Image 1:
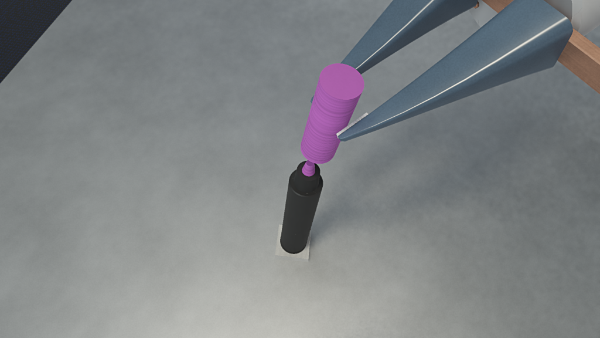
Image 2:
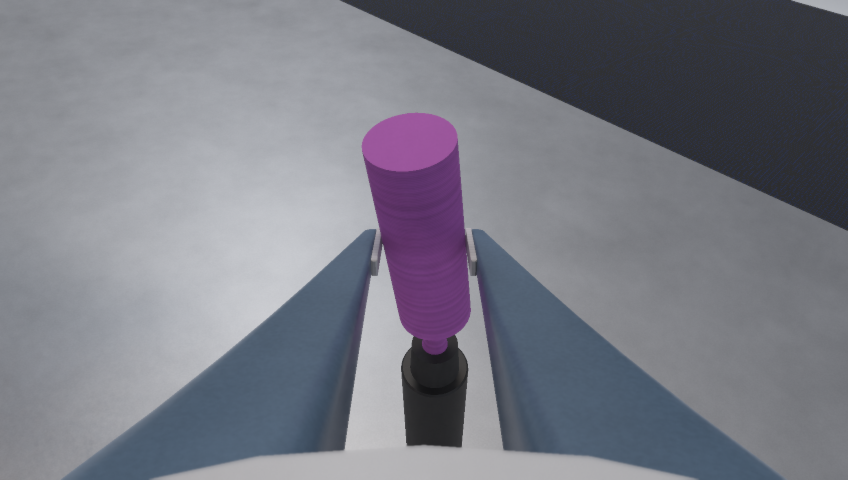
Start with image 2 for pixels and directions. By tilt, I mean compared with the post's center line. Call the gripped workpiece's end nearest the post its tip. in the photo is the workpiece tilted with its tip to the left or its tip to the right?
right

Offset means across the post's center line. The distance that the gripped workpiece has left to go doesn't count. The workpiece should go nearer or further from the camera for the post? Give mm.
Further, 3.4 mm.

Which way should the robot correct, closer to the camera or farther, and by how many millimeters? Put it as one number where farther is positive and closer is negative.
+3.4 mm
